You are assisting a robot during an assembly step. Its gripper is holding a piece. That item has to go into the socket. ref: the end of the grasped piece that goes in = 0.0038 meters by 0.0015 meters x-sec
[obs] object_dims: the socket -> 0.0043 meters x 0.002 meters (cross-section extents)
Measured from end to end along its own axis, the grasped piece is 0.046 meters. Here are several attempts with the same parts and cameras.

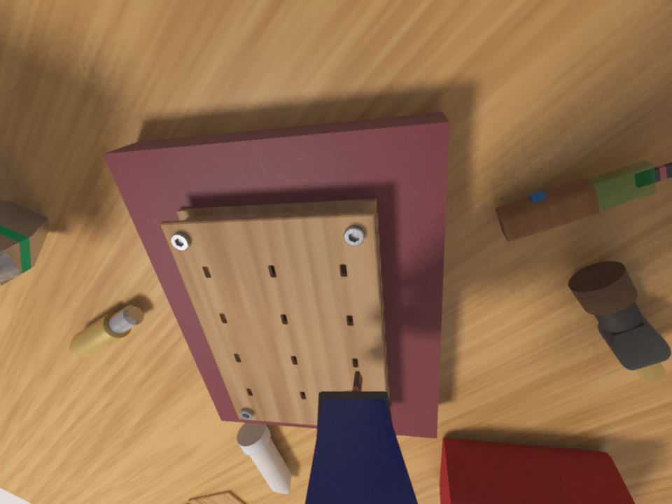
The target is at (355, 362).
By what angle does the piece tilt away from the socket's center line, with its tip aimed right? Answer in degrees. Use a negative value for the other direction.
0
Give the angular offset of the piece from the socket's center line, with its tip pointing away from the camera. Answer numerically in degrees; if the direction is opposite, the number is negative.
0
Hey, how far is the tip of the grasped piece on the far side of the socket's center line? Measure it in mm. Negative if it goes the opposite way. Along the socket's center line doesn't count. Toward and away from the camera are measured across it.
-3
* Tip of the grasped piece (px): (358, 374)
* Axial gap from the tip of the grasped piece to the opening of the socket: 7 mm

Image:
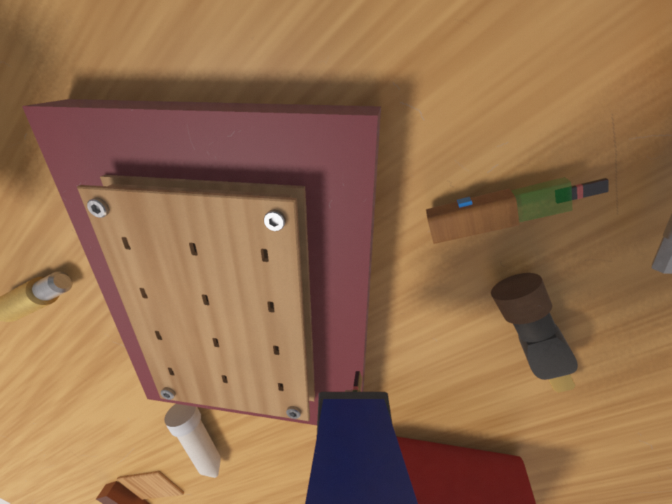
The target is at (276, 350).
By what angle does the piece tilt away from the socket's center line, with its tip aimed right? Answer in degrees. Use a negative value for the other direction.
0
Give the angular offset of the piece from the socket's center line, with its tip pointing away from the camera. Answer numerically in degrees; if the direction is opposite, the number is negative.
0
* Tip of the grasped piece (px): (358, 374)
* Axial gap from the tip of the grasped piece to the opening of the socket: 4 mm

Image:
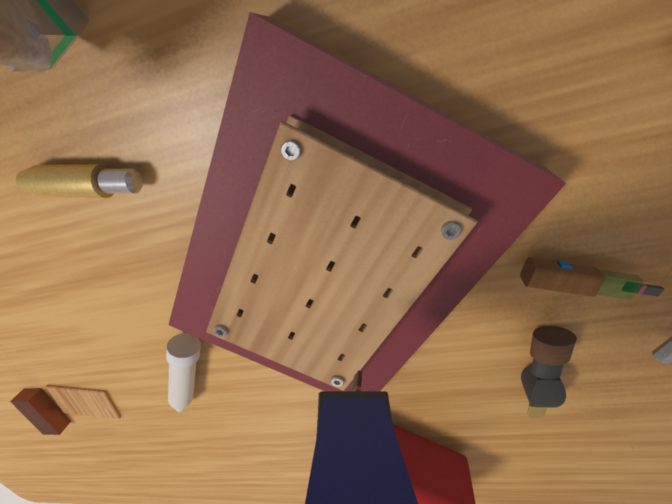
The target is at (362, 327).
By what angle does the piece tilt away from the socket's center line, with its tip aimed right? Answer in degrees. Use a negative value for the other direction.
0
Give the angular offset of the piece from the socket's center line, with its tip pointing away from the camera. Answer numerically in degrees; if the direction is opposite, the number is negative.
0
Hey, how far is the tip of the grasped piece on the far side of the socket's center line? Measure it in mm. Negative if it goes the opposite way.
0
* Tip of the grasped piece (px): (358, 374)
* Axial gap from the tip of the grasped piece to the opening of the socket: 21 mm
